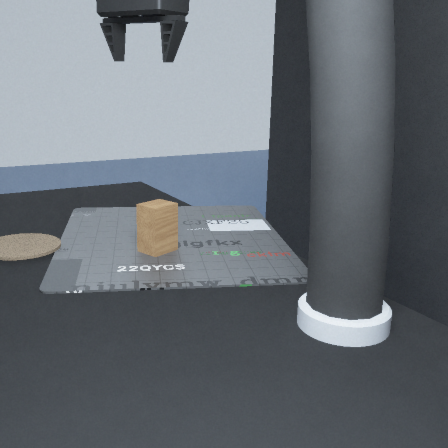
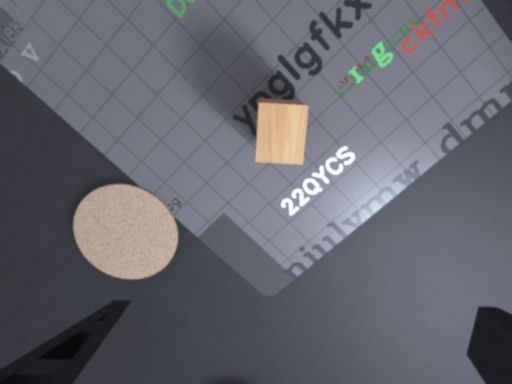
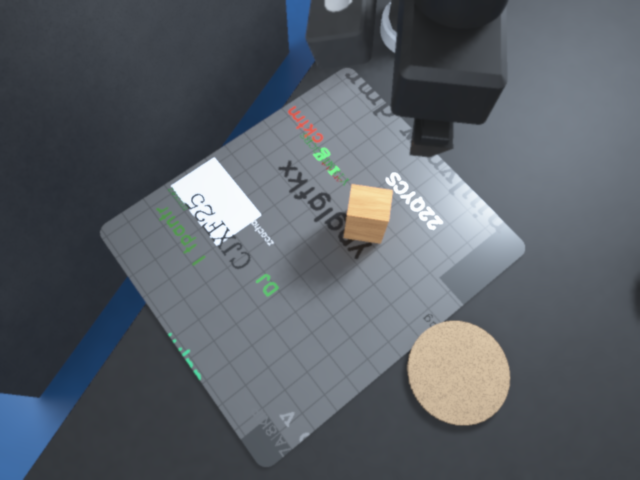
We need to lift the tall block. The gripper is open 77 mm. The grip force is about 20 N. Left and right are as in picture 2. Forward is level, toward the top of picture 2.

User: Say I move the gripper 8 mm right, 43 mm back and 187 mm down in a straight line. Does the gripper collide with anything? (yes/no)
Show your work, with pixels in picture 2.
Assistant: Path of the gripper's tip: (302, 328) to (283, 210)
Height above the table: 243 mm to 56 mm
Nothing is in the way.
Answer: no
